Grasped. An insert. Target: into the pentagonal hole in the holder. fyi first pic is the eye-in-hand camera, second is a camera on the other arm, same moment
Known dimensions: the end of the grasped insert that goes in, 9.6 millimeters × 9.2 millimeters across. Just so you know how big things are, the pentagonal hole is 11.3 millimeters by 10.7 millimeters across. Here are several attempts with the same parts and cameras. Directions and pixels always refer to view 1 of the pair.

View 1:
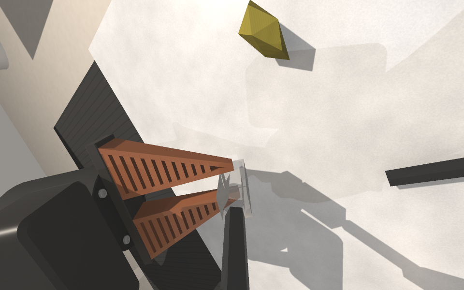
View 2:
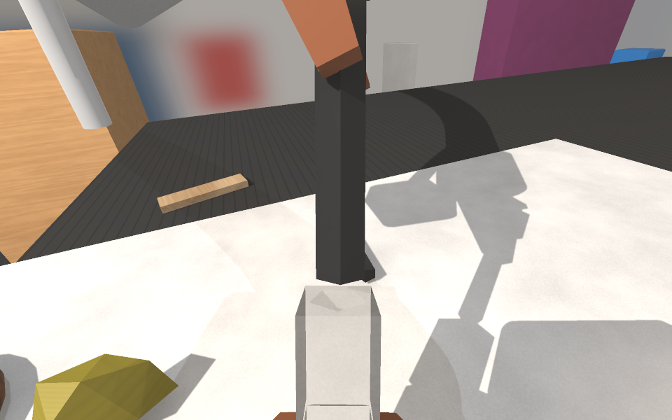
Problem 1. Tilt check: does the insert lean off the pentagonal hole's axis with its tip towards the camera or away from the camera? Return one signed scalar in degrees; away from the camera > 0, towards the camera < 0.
0
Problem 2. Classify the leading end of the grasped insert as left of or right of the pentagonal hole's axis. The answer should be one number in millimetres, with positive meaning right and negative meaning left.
+0.4
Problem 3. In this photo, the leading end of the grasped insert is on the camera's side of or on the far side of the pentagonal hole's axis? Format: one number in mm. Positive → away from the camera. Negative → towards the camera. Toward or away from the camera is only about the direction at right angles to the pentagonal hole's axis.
+0.4
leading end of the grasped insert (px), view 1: (235,213)
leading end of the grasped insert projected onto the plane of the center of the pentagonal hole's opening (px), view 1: (235,207)

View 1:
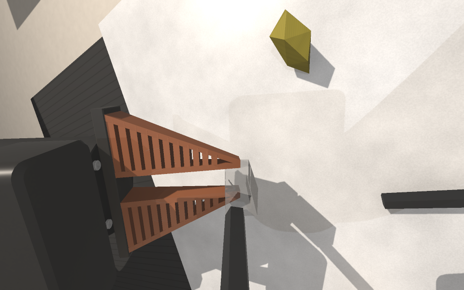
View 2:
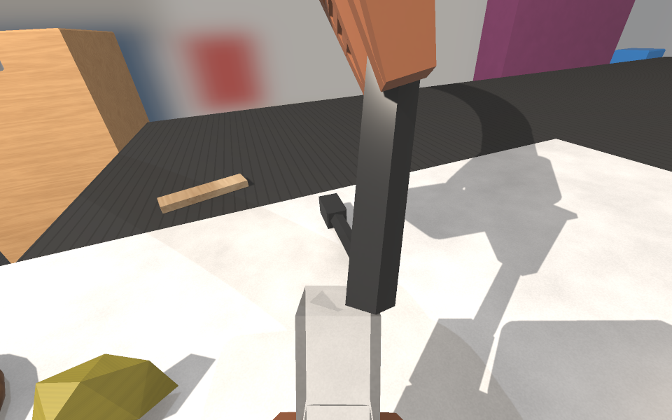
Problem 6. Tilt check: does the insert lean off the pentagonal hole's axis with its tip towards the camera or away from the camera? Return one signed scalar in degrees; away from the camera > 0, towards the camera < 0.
-4
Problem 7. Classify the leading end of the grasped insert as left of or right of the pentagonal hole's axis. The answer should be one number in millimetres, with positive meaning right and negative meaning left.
-3.5
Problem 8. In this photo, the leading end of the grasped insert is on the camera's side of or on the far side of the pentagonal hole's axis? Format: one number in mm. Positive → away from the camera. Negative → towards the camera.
+5.5
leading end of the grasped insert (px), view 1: (235,213)
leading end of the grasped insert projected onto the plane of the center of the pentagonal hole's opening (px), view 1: (235,213)

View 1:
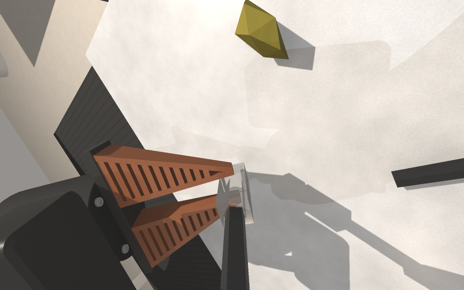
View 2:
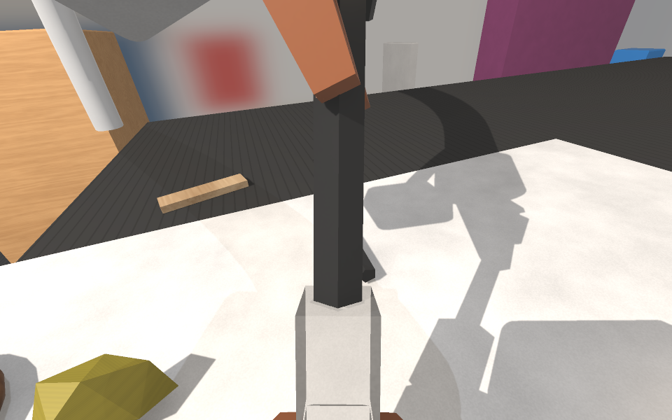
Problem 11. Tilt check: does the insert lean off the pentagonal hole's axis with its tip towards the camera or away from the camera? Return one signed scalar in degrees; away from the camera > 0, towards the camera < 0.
0
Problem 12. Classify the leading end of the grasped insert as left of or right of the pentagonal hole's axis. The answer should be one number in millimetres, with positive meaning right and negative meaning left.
0.0
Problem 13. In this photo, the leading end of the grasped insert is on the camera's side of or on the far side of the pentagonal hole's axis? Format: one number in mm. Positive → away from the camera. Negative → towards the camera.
-0.1
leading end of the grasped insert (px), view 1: (235,213)
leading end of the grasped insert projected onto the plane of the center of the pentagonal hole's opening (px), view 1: (235,213)

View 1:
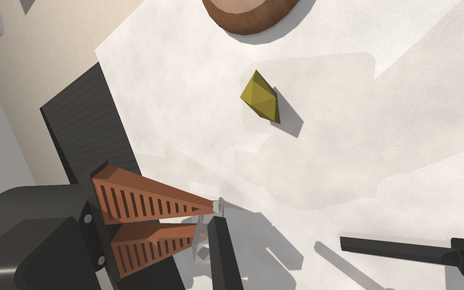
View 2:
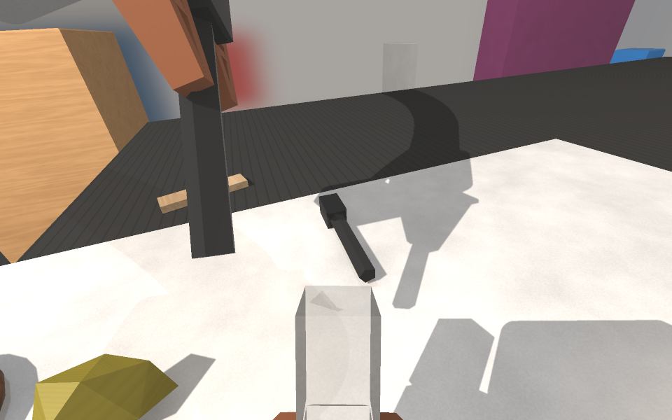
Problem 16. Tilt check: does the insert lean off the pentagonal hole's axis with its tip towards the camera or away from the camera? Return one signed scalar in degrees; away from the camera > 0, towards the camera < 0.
+10
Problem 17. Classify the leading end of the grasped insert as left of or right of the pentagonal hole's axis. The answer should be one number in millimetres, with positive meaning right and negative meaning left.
+3.6
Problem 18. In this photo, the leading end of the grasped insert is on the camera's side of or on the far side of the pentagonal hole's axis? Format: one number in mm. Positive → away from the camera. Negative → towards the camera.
-28.9
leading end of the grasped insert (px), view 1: (217,224)
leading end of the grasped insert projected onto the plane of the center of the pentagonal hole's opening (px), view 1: (218,214)
